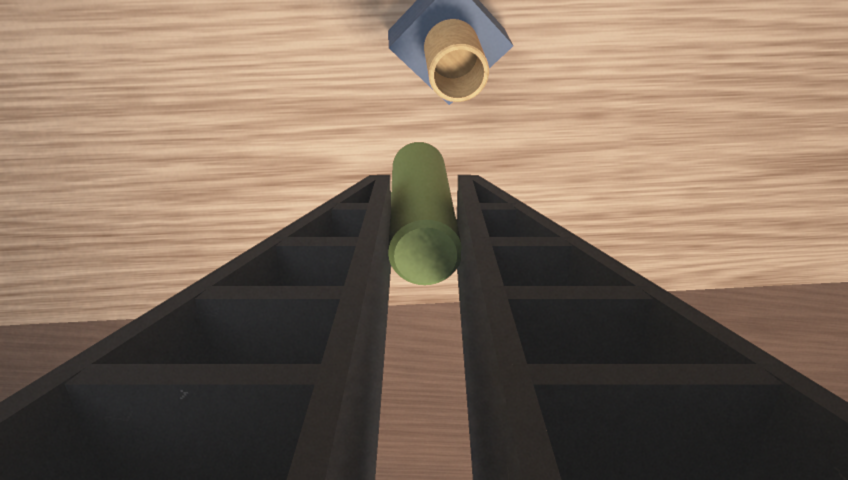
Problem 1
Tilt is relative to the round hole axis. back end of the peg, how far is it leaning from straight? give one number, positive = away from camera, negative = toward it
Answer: -13°
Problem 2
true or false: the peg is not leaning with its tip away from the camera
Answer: false
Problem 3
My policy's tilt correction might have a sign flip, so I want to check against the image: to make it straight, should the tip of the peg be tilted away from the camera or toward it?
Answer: The tip should be tilted toward the camera.
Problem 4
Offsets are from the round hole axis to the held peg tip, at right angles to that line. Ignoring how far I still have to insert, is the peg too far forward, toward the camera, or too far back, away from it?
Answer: It's too far back.
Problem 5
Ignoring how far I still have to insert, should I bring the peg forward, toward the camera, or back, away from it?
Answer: I should bring it forward.
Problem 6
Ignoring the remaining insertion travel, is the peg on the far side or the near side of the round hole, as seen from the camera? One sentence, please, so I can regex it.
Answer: It is on the far side.
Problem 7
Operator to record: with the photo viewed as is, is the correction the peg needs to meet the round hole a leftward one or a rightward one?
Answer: Rightward
